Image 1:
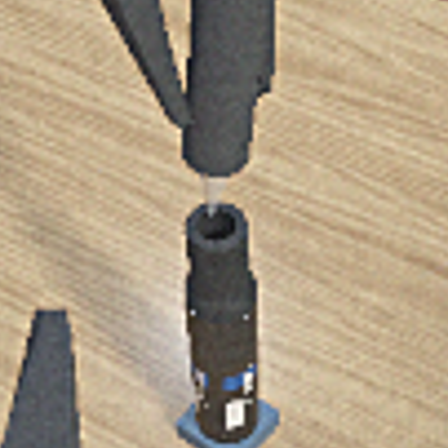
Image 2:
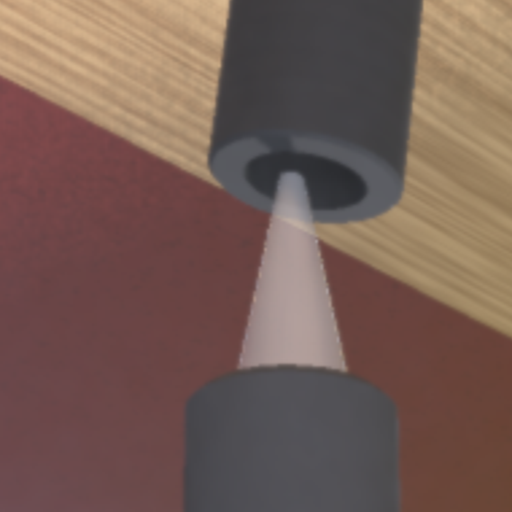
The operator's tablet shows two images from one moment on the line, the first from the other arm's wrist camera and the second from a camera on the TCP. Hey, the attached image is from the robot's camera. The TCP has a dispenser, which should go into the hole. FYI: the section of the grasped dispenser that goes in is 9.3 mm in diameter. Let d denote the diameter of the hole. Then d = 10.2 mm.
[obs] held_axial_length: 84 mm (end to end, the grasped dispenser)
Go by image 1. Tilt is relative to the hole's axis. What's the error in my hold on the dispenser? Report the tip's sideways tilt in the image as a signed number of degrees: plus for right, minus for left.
-6°
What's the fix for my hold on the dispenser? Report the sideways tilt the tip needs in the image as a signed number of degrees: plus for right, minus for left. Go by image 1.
6°
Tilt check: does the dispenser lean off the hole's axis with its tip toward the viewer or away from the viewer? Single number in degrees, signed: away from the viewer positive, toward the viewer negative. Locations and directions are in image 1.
-3
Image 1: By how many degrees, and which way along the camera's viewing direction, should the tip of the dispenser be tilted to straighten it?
3° away from the camera
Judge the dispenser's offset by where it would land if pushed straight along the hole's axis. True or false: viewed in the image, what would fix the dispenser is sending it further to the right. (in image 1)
True
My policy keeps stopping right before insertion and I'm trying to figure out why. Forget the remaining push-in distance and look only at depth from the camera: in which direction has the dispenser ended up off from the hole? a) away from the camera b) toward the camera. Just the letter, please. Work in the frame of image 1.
a
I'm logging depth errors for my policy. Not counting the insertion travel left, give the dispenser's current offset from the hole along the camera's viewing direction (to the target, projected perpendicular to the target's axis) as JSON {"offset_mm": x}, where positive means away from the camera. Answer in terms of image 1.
{"offset_mm": 3}
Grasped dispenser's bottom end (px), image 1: [210, 212]
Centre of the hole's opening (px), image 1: [216, 224]
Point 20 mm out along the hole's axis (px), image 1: [213, 171]
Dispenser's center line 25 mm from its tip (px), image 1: [216, 141]
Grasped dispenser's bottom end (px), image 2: [291, 177]
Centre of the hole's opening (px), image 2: [306, 181]
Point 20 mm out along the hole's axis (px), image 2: [279, 400]
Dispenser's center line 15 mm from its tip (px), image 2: [292, 343]
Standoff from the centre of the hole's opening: 1 mm
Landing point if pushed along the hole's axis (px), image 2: [293, 162]
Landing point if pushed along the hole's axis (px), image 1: [210, 216]
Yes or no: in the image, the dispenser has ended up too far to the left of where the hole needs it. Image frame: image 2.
Yes
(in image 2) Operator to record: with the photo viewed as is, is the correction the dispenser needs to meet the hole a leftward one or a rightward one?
Rightward
